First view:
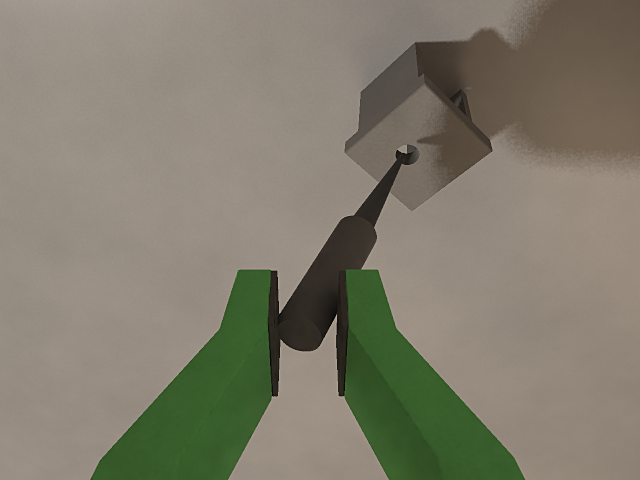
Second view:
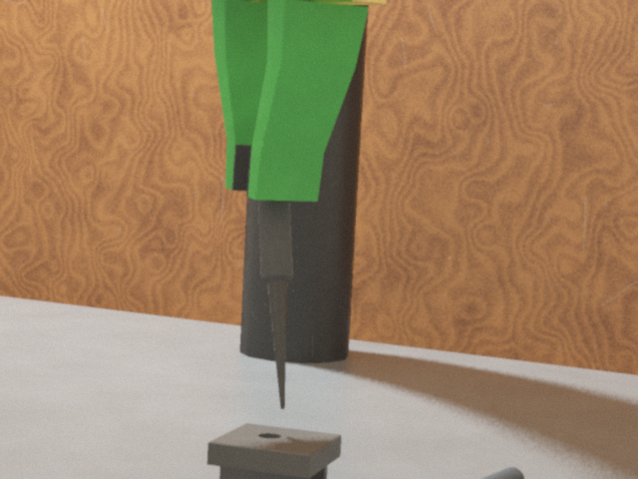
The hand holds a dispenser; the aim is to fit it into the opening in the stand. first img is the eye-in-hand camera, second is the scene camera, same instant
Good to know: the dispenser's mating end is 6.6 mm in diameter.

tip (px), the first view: [403, 154]
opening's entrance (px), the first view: [407, 154]
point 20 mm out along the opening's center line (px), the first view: [409, 191]
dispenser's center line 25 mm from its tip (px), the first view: [377, 197]
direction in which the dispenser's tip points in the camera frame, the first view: [0.37, -0.56, 0.74]
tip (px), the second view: [282, 409]
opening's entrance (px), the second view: [269, 435]
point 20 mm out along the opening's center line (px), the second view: [272, 372]
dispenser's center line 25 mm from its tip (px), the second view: [279, 330]
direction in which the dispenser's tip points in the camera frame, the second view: [0.05, 0.98, -0.22]
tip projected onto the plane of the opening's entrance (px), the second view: [281, 433]
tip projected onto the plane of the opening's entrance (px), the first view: [402, 141]
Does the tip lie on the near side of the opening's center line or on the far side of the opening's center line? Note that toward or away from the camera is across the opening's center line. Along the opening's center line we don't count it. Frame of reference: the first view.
near side
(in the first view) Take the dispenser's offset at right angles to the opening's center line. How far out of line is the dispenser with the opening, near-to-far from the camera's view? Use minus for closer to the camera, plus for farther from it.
-5.0 mm
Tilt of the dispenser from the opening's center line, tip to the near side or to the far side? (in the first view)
far side
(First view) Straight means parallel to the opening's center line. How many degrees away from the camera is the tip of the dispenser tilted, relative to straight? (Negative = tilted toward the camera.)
4°
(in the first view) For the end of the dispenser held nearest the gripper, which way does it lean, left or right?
left
